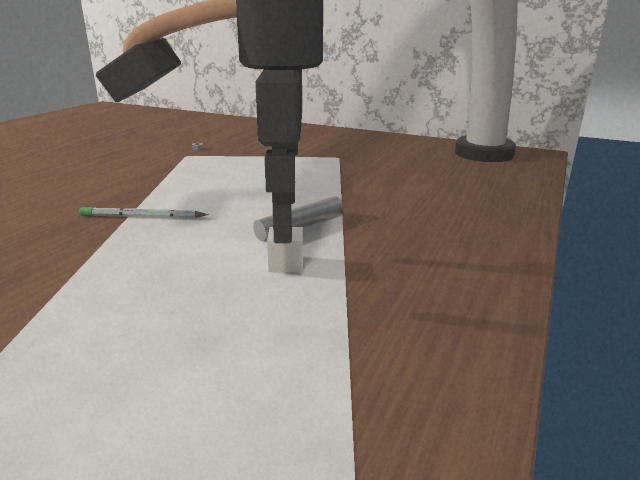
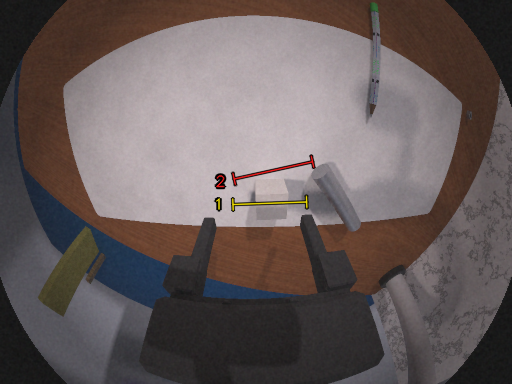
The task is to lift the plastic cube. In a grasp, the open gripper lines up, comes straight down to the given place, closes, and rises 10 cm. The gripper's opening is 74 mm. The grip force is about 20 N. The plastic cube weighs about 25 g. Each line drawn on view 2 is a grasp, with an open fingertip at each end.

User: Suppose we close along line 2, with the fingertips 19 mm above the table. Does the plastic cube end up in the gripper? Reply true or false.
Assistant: false

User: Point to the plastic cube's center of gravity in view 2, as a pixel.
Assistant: (270, 198)
